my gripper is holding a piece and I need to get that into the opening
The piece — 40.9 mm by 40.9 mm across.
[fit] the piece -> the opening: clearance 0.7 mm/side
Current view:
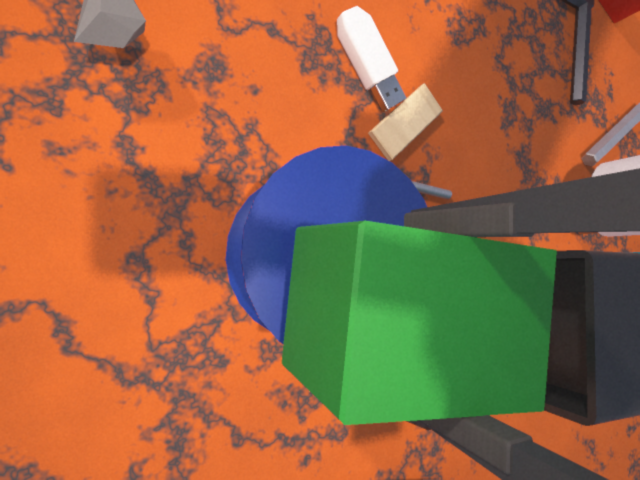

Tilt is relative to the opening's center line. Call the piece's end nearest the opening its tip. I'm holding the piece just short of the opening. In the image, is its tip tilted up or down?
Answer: Down
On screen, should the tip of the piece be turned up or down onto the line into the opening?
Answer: up
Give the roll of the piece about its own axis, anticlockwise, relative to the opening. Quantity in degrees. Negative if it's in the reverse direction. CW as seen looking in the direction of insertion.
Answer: -2.8
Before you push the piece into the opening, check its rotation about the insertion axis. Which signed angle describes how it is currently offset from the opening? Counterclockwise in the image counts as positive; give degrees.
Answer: -2.8°
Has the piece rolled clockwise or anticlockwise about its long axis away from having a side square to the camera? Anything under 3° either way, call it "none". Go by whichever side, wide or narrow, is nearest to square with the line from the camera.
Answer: Clockwise
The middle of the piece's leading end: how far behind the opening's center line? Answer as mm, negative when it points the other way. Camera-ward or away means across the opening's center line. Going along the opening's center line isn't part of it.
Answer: -2
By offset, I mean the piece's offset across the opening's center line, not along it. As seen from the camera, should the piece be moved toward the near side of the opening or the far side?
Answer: far
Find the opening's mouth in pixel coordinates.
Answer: (518, 325)
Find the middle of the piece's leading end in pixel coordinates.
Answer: (490, 316)
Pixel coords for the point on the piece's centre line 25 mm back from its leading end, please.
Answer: (422, 312)
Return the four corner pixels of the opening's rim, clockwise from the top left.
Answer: (469, 259), (584, 258), (587, 418), (469, 376)
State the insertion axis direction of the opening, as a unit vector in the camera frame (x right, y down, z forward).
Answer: [0.92, 0.05, 0.40]
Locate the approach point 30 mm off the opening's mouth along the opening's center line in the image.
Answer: (443, 329)
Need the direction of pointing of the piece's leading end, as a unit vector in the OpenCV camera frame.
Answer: [0.92, 0.11, 0.38]
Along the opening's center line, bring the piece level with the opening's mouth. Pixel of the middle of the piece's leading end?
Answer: (521, 314)
